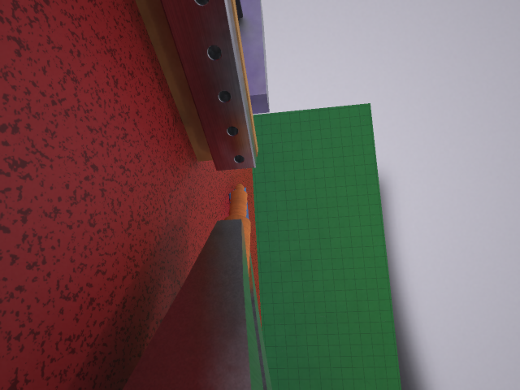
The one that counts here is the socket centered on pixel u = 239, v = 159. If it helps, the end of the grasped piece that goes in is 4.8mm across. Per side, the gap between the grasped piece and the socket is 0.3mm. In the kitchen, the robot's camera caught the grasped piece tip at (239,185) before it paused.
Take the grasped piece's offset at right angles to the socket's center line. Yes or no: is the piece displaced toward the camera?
No

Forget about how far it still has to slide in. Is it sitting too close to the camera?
No
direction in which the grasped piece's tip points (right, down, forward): [0.01, -0.75, 0.66]
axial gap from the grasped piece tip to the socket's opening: 14 mm
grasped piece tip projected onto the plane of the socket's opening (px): (241,168)
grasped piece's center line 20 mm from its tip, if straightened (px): (237,214)
